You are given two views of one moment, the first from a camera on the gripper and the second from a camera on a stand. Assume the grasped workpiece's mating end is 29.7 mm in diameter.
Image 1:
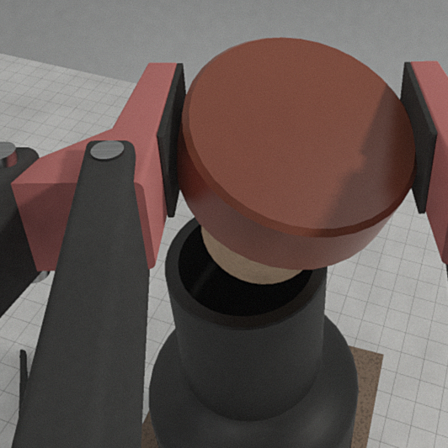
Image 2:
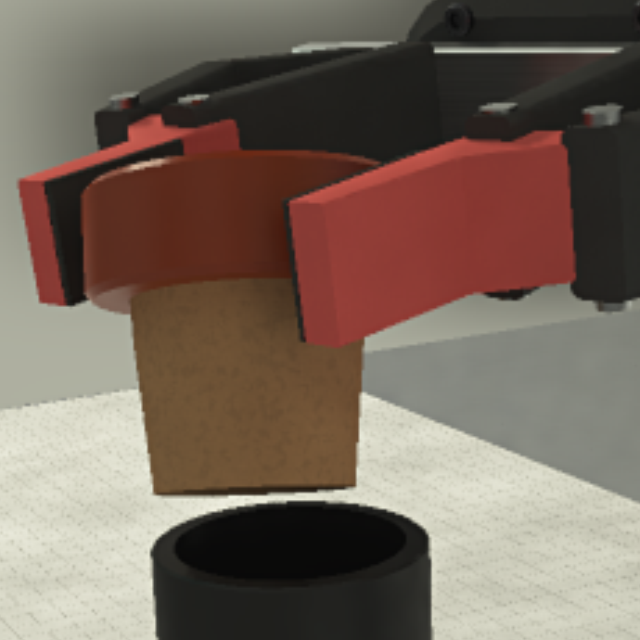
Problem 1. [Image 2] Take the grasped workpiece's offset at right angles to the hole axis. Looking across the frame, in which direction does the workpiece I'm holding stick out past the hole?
To the left.
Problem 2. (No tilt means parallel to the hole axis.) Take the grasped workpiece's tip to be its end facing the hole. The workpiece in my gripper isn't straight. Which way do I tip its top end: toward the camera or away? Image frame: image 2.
Toward the camera.
